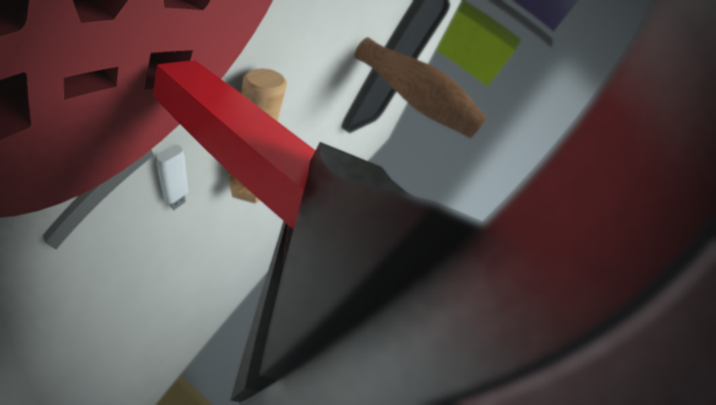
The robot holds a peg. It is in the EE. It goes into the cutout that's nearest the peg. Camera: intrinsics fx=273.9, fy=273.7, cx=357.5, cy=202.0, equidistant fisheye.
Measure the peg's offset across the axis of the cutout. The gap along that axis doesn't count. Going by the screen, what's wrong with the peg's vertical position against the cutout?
It's low

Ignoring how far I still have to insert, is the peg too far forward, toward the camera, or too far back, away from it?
It's too far back.

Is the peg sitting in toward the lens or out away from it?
out
